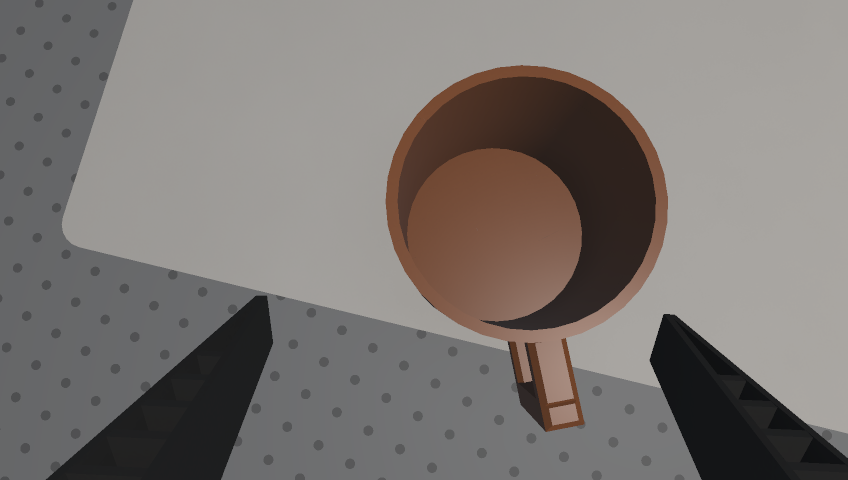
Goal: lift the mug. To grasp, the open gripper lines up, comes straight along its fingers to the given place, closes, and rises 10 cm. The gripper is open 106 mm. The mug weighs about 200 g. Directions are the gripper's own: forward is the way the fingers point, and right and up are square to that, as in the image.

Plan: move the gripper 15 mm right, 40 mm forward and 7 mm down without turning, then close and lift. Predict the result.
It's held firmly, and lifts cleanly.
